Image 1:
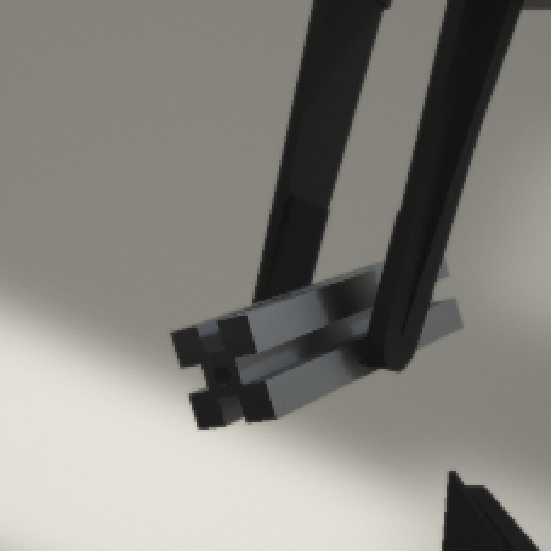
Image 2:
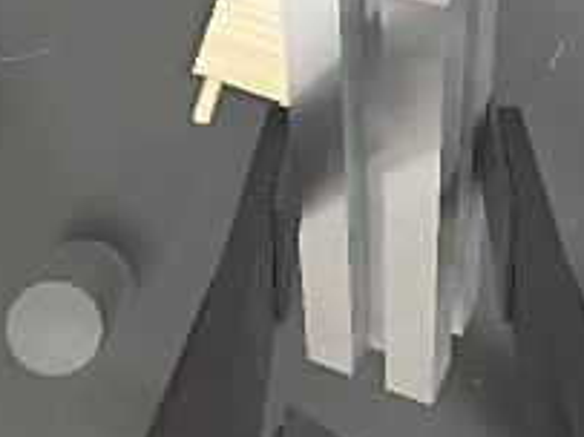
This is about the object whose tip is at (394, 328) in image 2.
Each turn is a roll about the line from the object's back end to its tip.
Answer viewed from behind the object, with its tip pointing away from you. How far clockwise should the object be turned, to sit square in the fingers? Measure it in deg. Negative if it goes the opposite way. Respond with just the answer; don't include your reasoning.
-22

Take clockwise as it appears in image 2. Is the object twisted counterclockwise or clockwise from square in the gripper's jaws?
Clockwise

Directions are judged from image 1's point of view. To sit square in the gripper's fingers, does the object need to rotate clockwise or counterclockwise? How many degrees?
22° clockwise
